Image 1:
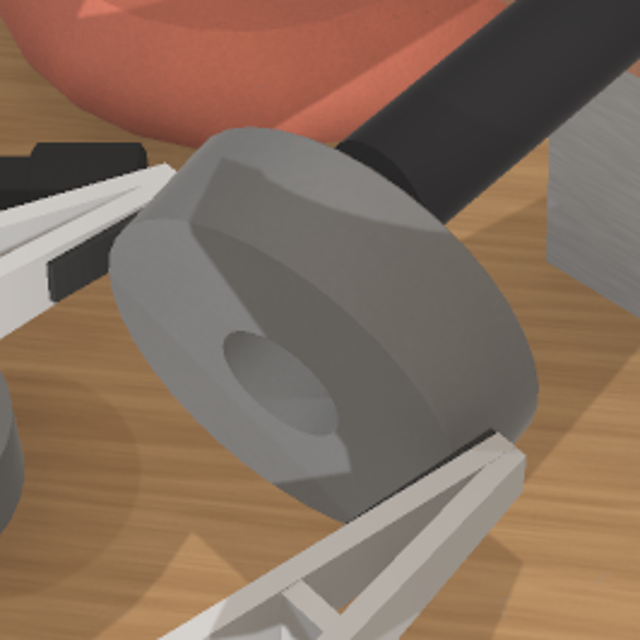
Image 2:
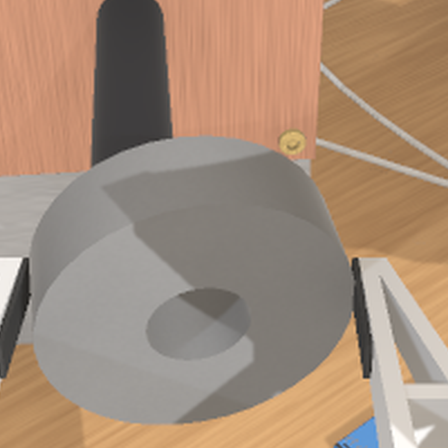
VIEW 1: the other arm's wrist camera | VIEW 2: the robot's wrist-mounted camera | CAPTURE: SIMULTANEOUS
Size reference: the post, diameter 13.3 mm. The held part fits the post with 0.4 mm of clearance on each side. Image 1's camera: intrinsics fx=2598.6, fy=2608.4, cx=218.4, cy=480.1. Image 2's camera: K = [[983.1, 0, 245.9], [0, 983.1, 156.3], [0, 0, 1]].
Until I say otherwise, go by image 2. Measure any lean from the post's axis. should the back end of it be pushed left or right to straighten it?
left

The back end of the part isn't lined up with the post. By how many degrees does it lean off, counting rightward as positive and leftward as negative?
+6°

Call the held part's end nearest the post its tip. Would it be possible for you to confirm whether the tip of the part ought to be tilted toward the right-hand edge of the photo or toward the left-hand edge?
It ought to be tilted toward the right-hand edge.

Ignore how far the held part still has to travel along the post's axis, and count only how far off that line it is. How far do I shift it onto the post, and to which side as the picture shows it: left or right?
7 mm to the left

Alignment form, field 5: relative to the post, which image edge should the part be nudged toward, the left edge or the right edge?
Left edge

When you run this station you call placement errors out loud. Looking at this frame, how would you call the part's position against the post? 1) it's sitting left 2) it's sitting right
2

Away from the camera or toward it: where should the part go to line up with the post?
Toward it

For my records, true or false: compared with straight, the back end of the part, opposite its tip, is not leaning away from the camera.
False
